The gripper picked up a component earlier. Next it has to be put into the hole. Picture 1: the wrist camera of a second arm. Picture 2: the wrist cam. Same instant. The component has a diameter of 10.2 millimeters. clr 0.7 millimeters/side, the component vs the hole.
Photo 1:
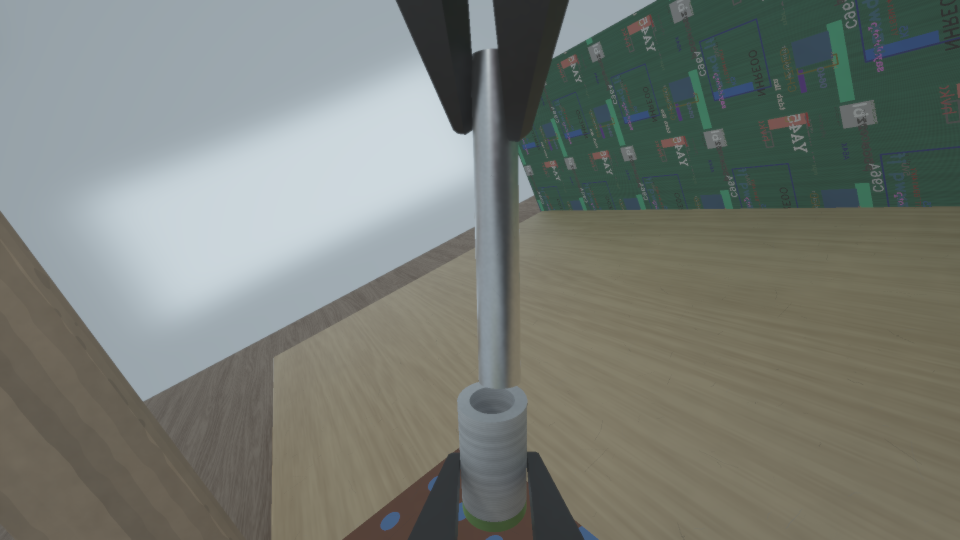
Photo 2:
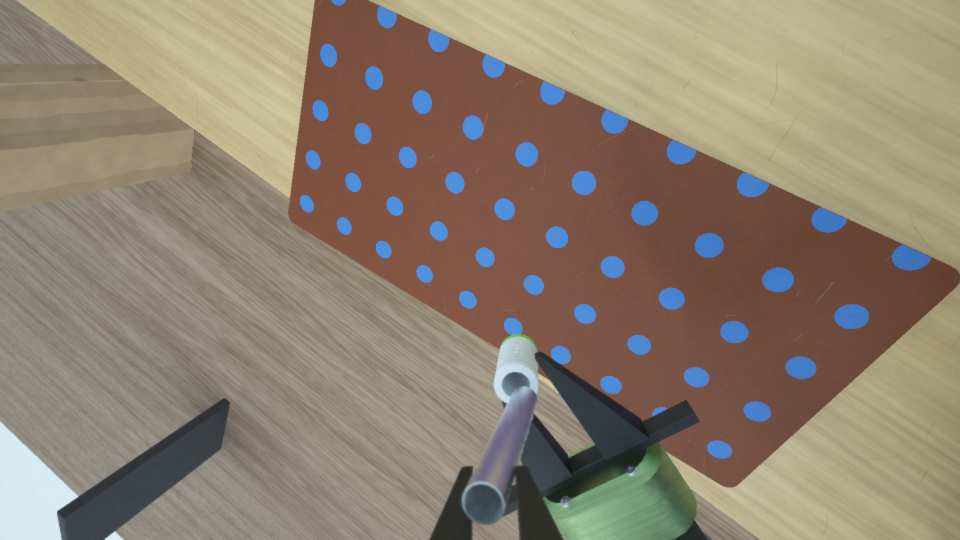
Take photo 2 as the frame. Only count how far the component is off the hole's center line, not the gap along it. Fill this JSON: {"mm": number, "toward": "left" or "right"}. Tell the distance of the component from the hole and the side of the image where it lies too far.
{"mm": 4, "toward": "right"}

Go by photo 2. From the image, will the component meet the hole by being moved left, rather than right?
Yes

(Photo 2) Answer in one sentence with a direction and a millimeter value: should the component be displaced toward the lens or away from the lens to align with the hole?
It should be displaced 2 mm toward the lens.

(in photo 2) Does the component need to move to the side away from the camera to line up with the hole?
No

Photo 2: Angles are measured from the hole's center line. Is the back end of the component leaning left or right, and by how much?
Left, 6.7°

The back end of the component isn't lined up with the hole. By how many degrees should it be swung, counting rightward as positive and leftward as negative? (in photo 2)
+6.7°

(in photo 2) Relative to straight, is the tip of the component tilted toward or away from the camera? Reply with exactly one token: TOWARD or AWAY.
AWAY

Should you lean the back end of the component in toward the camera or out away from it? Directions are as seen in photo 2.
away

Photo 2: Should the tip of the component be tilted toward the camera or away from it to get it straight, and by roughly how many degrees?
Toward the camera, 9.5°
